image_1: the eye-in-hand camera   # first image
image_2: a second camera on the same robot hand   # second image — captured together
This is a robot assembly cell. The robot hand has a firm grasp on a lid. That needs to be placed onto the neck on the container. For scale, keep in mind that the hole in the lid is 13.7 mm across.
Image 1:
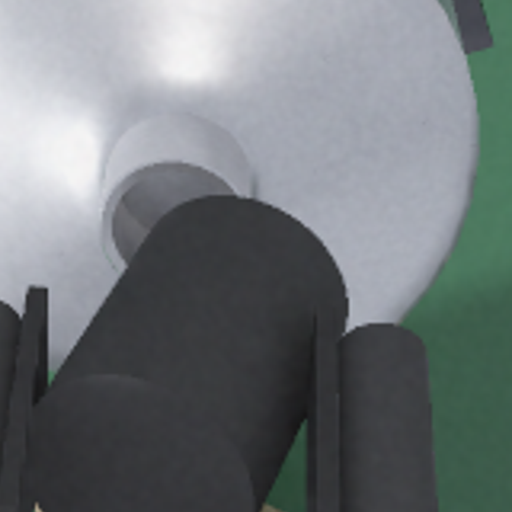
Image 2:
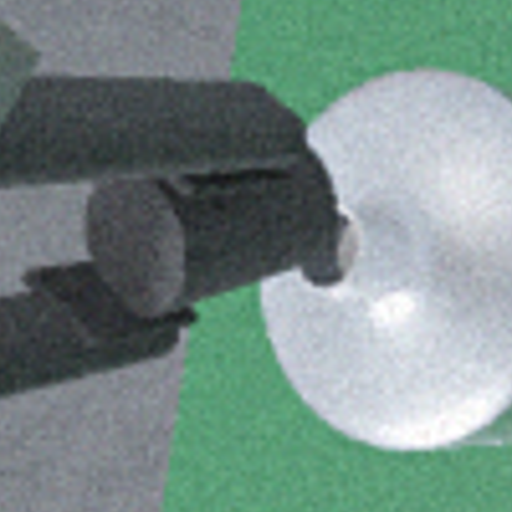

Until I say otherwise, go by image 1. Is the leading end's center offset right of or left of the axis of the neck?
Right
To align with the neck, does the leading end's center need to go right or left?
Left
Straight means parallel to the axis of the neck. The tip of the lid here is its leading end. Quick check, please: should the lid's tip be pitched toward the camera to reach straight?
No
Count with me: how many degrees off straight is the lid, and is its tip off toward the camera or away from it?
7 degrees, toward the camera.
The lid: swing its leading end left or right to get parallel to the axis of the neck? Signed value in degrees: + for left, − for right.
+16
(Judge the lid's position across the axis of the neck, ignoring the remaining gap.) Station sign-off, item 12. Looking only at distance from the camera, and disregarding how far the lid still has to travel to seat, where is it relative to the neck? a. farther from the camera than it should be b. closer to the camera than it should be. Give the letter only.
b
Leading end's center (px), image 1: (243, 288)
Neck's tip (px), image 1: (174, 229)
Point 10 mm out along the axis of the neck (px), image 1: (169, 281)
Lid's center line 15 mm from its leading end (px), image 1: (185, 391)
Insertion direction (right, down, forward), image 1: [0.12, -0.30, 0.95]
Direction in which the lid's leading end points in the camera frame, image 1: [0.39, -0.39, 0.84]
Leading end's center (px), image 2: (287, 199)
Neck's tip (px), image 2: (325, 247)
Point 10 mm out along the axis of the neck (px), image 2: (278, 241)
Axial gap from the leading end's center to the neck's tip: 12.3 mm
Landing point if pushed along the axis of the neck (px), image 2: (345, 209)
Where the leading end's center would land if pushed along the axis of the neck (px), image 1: (244, 224)
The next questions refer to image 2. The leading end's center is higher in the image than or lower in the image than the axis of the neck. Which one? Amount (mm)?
5.6 mm higher
